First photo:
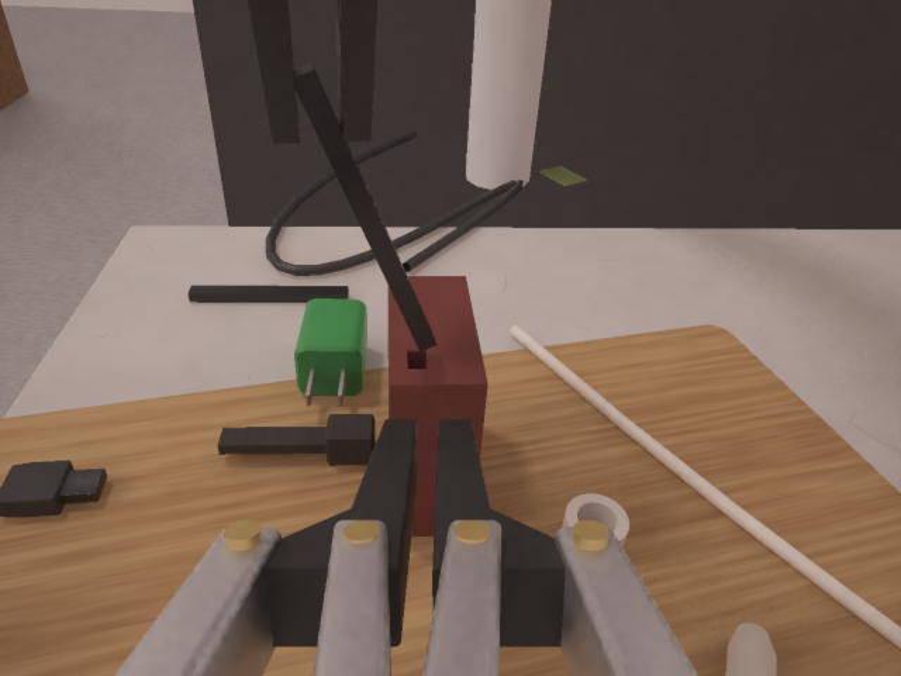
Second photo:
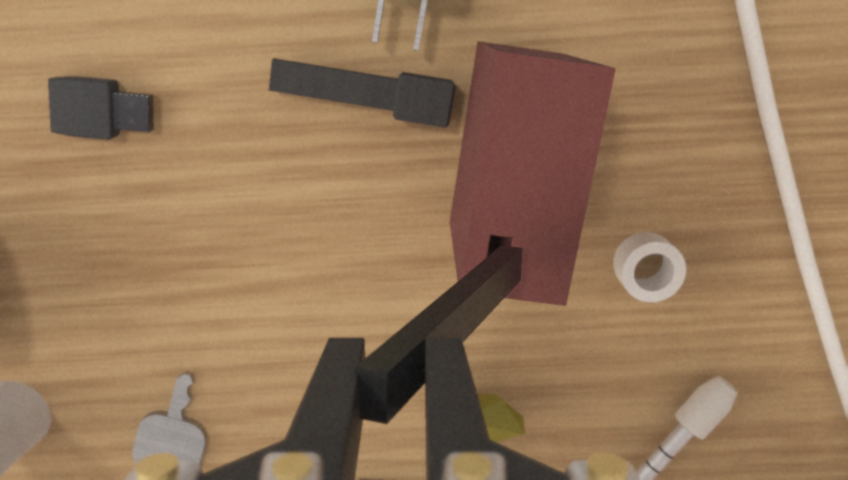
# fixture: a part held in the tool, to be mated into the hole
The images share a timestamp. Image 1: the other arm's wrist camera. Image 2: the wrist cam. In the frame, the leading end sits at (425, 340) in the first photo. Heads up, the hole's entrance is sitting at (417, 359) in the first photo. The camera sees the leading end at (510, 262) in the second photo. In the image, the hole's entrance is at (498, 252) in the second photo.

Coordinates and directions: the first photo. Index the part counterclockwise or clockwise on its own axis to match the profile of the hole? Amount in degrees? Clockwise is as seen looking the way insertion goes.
8° clockwise
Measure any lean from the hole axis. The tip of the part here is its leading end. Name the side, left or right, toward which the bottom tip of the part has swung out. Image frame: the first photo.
right
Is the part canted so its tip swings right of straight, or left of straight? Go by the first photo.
Right
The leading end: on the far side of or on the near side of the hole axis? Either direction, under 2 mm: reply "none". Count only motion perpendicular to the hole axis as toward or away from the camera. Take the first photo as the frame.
none
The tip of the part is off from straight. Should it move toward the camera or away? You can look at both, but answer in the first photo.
toward
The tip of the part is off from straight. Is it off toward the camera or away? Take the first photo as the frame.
away
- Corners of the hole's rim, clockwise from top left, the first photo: (407, 350), (426, 350), (427, 368), (408, 368)
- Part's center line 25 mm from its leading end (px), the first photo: (394, 272)
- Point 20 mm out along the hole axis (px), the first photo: (418, 303)
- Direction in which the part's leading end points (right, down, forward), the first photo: [0.32, 0.75, 0.58]
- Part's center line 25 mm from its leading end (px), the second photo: (481, 291)
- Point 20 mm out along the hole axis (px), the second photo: (507, 279)
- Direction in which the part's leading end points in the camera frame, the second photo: [0.37, -0.22, 0.90]
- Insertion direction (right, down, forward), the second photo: [0.00, -0.30, 0.96]
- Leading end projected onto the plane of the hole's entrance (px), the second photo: (507, 254)
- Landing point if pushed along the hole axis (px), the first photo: (425, 359)
